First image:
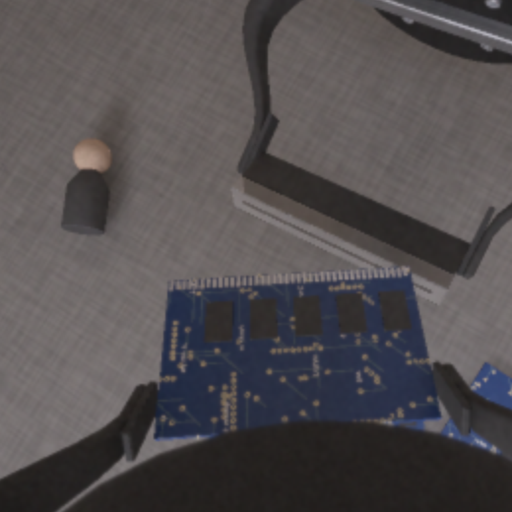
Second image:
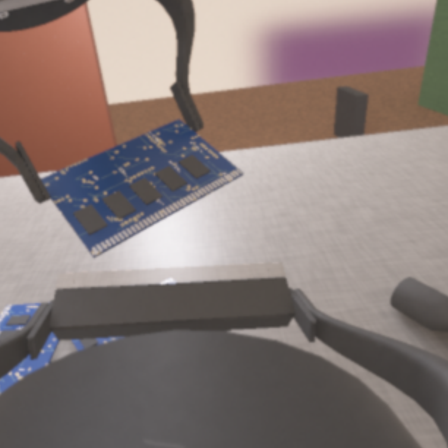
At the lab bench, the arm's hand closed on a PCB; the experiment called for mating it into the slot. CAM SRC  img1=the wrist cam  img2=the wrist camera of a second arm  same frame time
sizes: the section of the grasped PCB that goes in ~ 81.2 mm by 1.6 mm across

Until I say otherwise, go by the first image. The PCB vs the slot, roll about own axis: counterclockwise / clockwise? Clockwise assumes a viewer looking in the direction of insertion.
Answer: Counterclockwise
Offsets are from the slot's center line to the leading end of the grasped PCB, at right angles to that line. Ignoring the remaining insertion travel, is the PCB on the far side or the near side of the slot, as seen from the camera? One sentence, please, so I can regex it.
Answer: It is on the near side.
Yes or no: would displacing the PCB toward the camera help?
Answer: No
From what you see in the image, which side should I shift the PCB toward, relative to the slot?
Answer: The right
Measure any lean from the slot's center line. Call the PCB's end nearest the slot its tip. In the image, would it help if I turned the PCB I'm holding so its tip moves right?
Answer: Yes
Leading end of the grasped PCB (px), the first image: (290, 274)
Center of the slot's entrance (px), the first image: (331, 244)
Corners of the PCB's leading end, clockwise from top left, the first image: (174, 279), (404, 266), (403, 268), (175, 282)
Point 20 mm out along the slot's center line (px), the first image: (305, 283)
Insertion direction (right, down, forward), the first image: [0.50, -0.73, 0.48]
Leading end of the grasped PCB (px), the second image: (176, 211)
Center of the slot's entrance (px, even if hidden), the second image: (172, 274)
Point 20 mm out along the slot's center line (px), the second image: (170, 236)
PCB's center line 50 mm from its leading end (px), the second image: (116, 150)
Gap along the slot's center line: 25 mm
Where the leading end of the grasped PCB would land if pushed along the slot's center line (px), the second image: (179, 259)
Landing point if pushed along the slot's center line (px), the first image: (326, 223)
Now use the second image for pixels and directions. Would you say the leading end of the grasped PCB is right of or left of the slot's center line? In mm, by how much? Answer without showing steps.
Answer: Right, 3 mm
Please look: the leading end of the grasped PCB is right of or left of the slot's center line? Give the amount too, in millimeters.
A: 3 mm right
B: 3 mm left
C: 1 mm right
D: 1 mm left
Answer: A
